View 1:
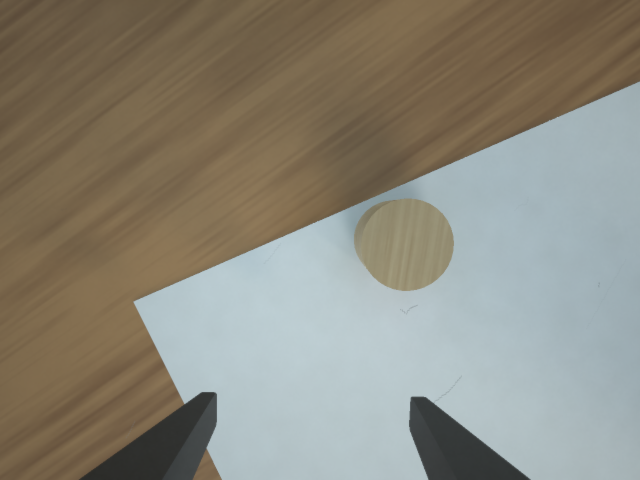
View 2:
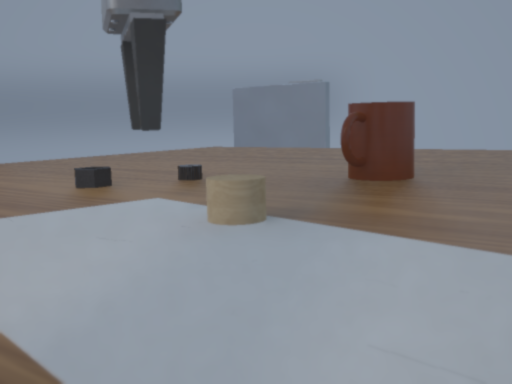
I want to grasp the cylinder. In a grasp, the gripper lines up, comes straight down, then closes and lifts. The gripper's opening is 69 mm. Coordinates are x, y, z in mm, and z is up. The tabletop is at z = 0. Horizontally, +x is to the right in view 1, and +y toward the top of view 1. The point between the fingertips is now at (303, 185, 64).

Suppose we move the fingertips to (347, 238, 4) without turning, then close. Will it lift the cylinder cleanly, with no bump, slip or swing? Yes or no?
Yes

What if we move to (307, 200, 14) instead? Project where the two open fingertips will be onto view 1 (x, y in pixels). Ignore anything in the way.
(254, 319) and (391, 322)

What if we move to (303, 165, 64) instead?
(218, 459) and (408, 463)
